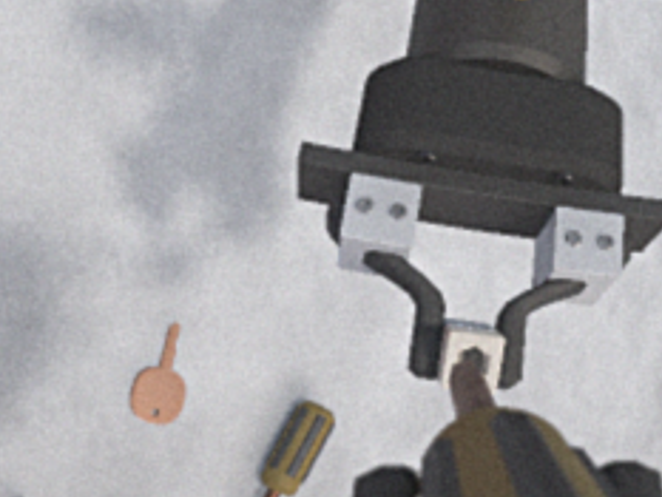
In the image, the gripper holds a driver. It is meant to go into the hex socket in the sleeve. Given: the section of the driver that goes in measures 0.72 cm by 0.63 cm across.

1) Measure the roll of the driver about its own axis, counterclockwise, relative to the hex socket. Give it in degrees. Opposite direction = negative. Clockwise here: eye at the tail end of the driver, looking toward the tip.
-4

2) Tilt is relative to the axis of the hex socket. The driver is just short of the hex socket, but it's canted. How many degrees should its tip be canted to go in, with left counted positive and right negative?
+3°

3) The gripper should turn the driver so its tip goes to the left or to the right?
So the tip goes to the left.
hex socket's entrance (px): (472,363)
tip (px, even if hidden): (464,375)
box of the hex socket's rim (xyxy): [455, 346, 489, 379]
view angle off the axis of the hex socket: 13°

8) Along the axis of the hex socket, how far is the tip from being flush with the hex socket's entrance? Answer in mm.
Unclear when looking along the axis: about 1 to 22 mm. A look from the side would help.
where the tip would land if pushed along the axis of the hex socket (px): (456,361)
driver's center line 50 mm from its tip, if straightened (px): (501,439)
